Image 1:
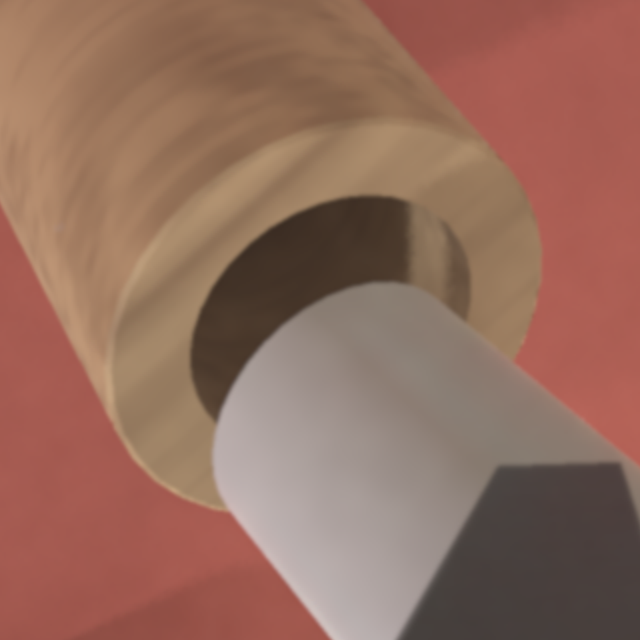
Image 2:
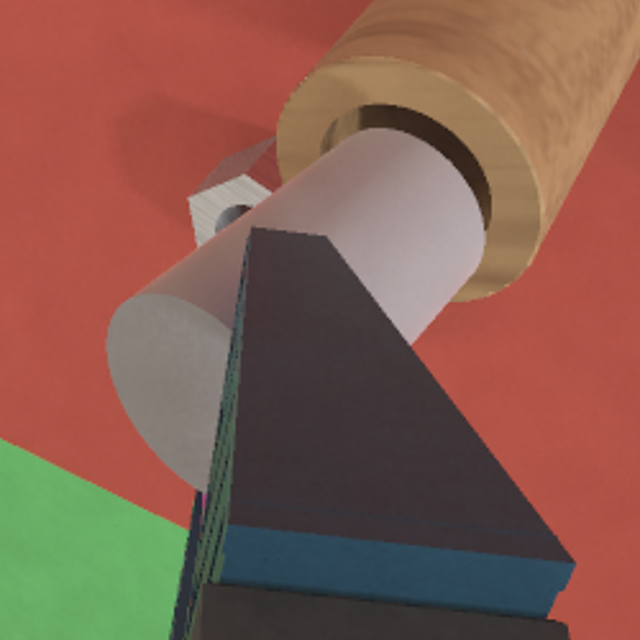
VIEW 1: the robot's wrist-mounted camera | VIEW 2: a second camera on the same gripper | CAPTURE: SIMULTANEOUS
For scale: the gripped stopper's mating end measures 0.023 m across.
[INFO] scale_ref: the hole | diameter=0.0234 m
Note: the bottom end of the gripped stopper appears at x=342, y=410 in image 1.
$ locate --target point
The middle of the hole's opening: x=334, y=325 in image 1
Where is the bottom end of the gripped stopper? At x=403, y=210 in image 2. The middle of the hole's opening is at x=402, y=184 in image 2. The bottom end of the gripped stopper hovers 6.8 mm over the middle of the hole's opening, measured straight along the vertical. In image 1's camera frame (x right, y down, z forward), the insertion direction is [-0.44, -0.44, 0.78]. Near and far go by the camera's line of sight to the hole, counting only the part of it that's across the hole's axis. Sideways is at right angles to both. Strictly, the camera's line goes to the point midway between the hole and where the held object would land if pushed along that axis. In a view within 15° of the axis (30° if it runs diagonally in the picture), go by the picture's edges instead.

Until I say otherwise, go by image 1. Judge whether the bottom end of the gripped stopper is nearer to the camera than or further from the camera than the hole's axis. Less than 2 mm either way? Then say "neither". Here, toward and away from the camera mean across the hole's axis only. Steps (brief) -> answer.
Image 1: tip at x=342, y=410, hole at x=334, y=325
Image 2: tip at x=403, y=210, hole at x=402, y=184
Let g be the gap along the axis, d the offset away from image 1's camera, and s the offset to the right in image 1
s ≈ -3.1 mm
In image 1 it looks 5.5 mm out along the axis: 0.67 g + 0.74 d + 0.01 s = 5.5
In image 2 it looks 2.4 mm out along the axis: 0.67 g - 0.62 d + 0.41 s = 2.4
Solving: g = 6.7 mm, d = 1.4 mm
Final answer: neither

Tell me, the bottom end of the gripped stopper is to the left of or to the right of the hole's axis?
Left

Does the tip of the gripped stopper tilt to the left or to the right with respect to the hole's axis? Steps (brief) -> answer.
Tip at x=342, y=410
10 mm back along its center line: x=414, y=484
If it were straight, that would be at x=395, y=492
The difference has a component of 20.5 px to the right
At about 14.15 px/mm, that's 20.5 / 14.15 = 1.4 mm
Its tail end leans asin(1.4 / 10) = 8° that way, so its tip points to the left
Final answer: Left

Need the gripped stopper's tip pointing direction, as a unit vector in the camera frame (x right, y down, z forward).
[-0.58, -0.40, 0.71]

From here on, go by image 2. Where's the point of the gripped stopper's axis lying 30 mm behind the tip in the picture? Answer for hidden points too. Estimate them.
x=255, y=347

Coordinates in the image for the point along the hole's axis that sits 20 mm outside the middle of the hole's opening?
x=335, y=280

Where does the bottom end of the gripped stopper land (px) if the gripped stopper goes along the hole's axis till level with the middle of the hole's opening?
x=424, y=179

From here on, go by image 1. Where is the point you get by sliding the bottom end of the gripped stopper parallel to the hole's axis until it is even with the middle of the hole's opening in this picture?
x=308, y=359
